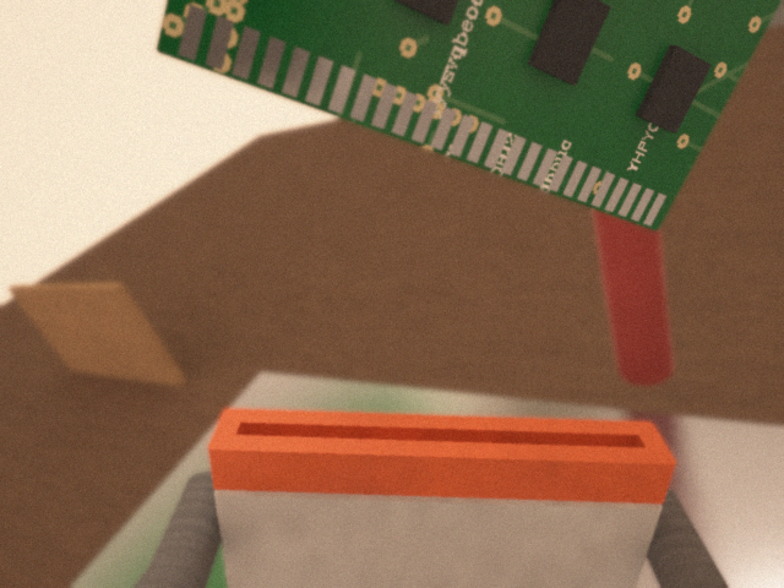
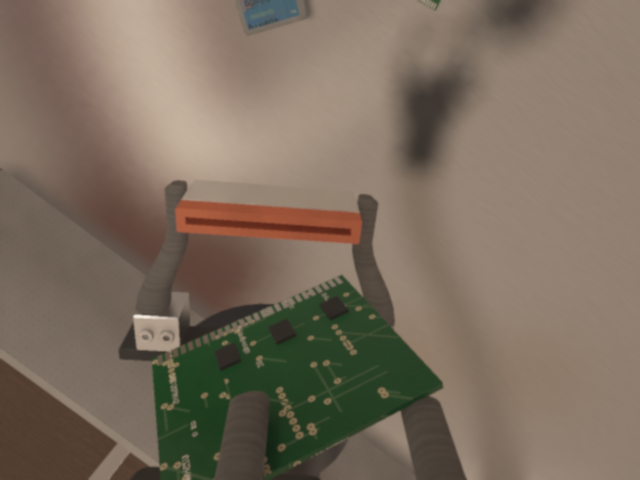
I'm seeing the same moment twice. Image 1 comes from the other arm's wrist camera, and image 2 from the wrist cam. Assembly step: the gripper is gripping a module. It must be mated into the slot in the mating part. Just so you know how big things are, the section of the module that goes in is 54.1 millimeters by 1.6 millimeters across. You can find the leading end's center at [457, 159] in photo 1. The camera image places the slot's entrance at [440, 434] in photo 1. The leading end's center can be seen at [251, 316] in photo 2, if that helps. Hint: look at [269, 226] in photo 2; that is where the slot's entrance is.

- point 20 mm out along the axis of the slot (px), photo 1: [451, 304]
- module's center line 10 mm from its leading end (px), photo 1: [500, 52]
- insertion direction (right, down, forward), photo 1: [-0.03, 0.90, 0.44]
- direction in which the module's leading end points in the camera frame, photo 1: [-0.35, 0.88, 0.31]
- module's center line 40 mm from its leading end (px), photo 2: [298, 419]
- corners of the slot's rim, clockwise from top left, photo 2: [185, 217], [352, 228], [351, 235], [185, 224]
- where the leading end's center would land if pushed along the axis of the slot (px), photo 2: [264, 246]
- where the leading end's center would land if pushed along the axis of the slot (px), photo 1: [432, 474]

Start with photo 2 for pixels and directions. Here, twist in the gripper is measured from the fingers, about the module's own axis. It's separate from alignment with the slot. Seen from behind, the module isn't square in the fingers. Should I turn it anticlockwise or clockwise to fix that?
clockwise

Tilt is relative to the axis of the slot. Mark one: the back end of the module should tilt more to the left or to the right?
left

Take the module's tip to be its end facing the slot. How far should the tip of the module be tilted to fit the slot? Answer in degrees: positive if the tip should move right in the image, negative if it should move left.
+17.9°

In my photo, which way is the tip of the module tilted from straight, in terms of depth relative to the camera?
Away from the camera

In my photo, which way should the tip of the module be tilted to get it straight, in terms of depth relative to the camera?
Toward the camera

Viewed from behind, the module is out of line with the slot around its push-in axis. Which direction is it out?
Counterclockwise

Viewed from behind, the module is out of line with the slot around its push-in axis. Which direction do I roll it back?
Clockwise

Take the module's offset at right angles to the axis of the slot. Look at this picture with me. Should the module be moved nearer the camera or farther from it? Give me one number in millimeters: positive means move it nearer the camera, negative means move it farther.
+8 mm

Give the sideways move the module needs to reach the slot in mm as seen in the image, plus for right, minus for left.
+1 mm
